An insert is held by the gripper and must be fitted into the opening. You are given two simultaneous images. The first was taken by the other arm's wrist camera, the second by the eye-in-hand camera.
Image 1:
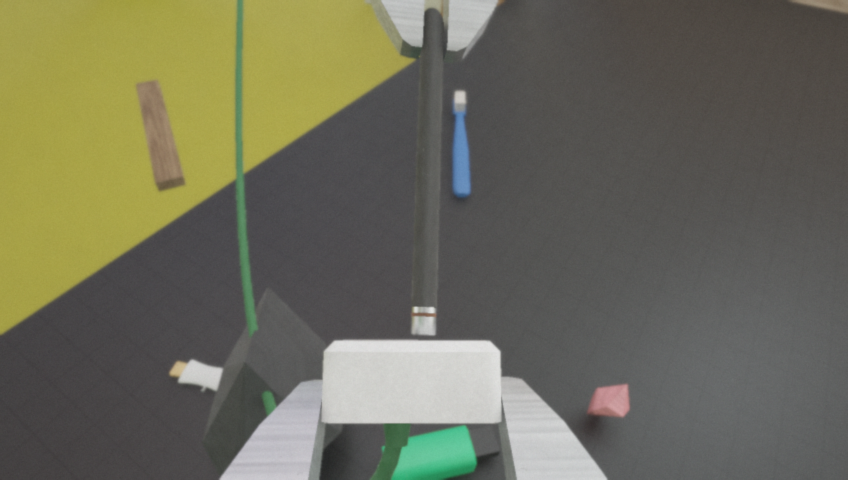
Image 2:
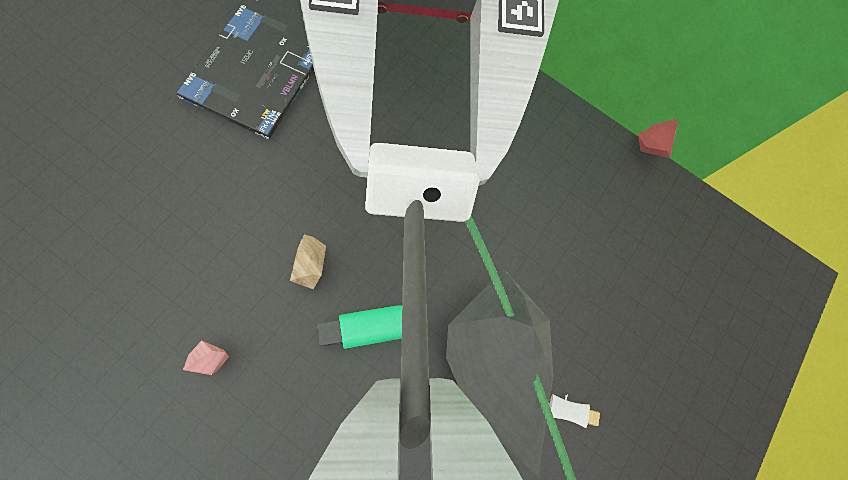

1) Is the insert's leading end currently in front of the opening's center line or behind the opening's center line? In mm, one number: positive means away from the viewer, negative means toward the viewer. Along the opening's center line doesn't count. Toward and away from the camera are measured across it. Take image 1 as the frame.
4
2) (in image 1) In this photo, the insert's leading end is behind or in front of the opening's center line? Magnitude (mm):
4 mm behind
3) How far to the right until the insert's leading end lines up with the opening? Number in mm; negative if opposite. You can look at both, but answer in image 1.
-6
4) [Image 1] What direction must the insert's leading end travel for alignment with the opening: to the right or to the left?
Left
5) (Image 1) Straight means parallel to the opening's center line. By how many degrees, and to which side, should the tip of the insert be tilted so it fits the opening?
2° to the right
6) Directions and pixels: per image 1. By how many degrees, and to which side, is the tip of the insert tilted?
2° to the left
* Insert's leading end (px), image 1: (423, 334)
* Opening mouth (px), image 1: (398, 341)
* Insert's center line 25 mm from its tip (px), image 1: (426, 230)
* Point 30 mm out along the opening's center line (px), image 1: (399, 211)
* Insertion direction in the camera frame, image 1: [0.00, 0.98, -0.20]
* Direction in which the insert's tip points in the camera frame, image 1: [-0.03, 0.98, -0.19]
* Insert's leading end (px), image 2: (413, 205)
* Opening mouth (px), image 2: (432, 194)
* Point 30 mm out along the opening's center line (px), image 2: (438, 254)
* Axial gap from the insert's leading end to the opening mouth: 1 mm
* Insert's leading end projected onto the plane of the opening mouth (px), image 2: (413, 203)
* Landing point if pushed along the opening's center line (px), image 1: (423, 340)
